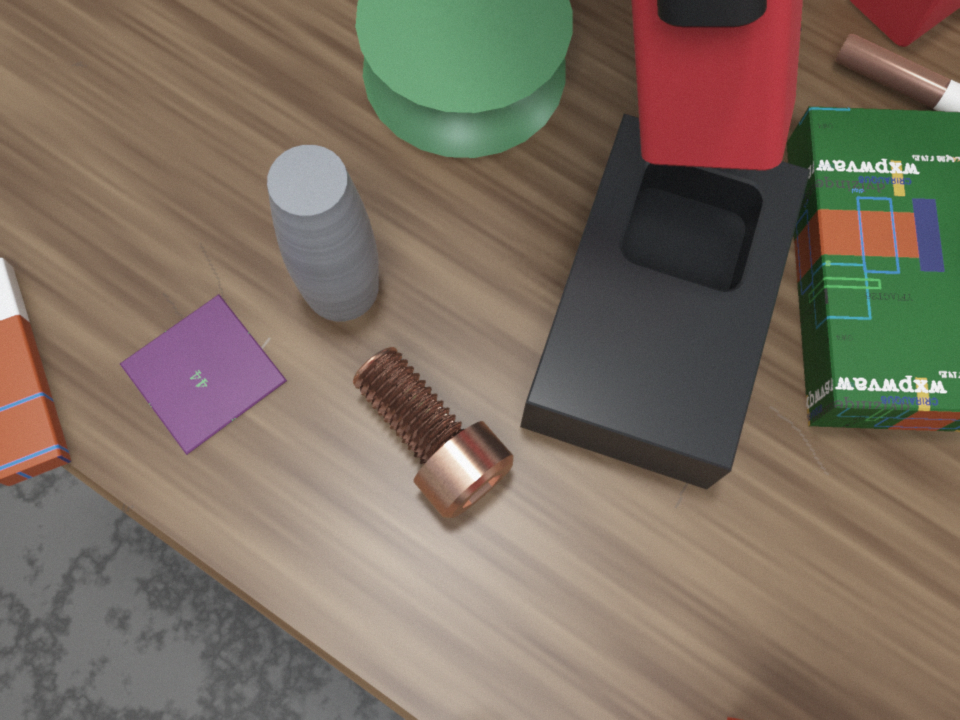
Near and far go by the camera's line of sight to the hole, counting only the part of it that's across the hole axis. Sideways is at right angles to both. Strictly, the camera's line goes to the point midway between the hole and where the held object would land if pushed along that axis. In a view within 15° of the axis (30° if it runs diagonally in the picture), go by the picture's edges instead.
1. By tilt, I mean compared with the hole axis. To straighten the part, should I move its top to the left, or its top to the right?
Top to the right

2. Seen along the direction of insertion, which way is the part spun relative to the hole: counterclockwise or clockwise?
It's spun counterclockwise.

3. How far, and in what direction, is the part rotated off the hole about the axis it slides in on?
2 degrees counterclockwise

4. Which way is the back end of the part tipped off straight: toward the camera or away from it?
The back end is tipped away from the camera.

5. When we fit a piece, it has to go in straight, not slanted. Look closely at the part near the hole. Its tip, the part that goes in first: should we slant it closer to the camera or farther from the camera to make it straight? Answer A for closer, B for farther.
B

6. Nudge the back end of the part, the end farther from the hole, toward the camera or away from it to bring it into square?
Toward the camera

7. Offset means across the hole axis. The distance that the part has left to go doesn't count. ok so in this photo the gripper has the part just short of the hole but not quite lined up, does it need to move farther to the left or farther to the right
farther to the right
